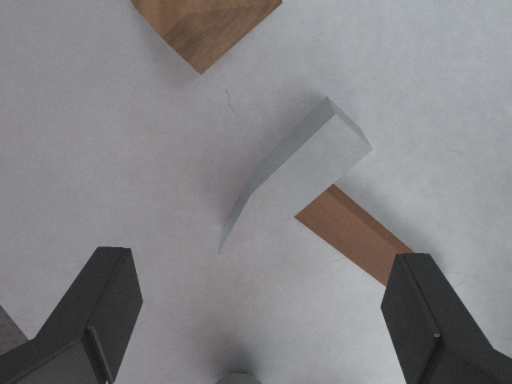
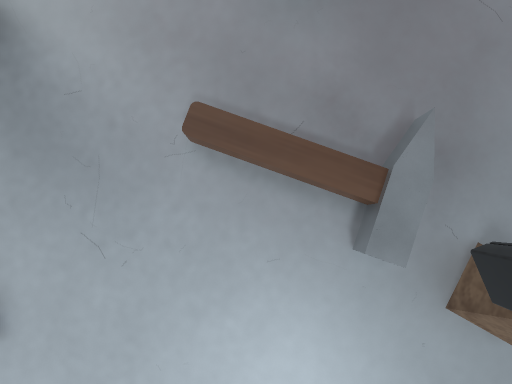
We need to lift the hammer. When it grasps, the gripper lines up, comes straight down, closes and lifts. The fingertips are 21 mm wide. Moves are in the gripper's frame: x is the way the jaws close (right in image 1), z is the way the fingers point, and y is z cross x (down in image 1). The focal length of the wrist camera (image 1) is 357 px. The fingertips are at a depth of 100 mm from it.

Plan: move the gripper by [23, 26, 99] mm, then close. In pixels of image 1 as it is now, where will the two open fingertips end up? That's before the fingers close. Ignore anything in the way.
[240, 180] and [367, 182]

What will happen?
It's held firmly, and lifts cleanly.

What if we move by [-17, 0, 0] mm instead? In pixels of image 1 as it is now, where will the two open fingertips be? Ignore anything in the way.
[76, 274] and [325, 279]

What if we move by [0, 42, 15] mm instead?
[167, 327] and [352, 331]

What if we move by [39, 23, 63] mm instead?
[270, 214] and [421, 217]

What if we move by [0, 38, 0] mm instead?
[156, 356] and [363, 361]

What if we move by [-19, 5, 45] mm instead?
[125, 200] and [301, 204]

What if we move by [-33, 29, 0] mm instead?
[51, 338] and [266, 343]
